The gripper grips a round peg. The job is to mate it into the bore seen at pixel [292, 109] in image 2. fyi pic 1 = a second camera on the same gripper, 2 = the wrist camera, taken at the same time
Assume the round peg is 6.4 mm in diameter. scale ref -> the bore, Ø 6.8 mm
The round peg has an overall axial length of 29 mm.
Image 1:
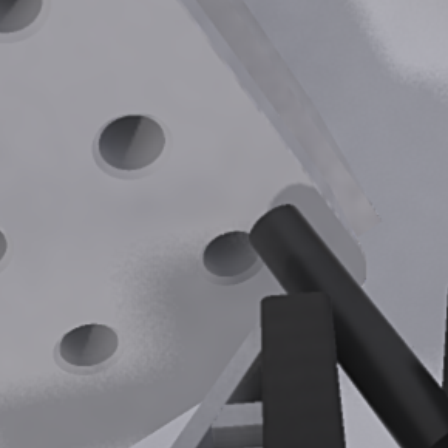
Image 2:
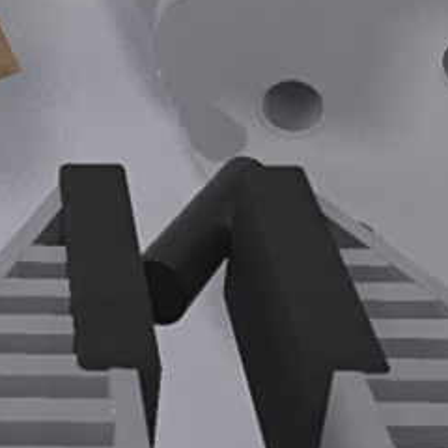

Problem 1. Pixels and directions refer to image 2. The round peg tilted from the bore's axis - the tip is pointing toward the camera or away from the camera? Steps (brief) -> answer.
Tip at (246, 183)
20 mm back along its center line: (187, 253)
If it were straight, that would be at (239, 305)
The difference has a component of 38.7 px toward the camera
At about 7.95 px/mm, that's 38.7 / 7.95 = 4.9 mm
Its tail end leans asin(4.9 / 20) = 14° that way, so its tip points away from the camera
So: away
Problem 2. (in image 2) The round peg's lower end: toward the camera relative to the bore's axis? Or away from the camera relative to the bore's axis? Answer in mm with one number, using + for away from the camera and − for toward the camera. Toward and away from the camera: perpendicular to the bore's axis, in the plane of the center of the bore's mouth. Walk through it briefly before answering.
Image 2: tip at (246, 183), bore at (292, 109)
Image 1: tip at (274, 226), bore at (232, 258)
Let g be the gap along the axis, d the offset away from image 2's camera, and s the offset to the right in image 2
s ≈ -4.9 mm
In image 2 it looks 8.4 mm out along the axis: 0.54 g + 0.84 d + 0.03 s = 8.4
In image 1 it looks -1.7 mm out along the axis: 0.68 g - 0.74 d - 0.04 s = -1.7
Solving: g = 4.9 mm, d = 7.0 mm
So: 7.0
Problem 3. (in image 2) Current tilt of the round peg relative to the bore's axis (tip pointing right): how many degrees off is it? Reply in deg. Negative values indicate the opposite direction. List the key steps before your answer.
Tip at (246, 183)
20 mm back along its center line: (187, 253)
If it were straight, that would be at (239, 305)
The difference has a component of 52.9 px left
At about 10.43 px/mm, that's 52.9 / 10.43 = 5.1 mm
Its tail end leans asin(5.1 / 20) = 15° that way, so its tip points right
So: 15
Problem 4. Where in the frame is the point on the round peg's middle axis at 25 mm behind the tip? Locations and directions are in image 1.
(416, 411)
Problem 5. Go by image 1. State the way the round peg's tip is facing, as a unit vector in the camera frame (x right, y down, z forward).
[-0.54, -0.61, 0.57]
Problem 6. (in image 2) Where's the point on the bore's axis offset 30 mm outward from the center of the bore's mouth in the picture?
(294, 291)
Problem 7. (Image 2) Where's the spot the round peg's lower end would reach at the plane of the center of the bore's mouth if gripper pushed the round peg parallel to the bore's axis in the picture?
(247, 158)
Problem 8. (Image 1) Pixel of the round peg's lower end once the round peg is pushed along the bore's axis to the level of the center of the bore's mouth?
(263, 199)
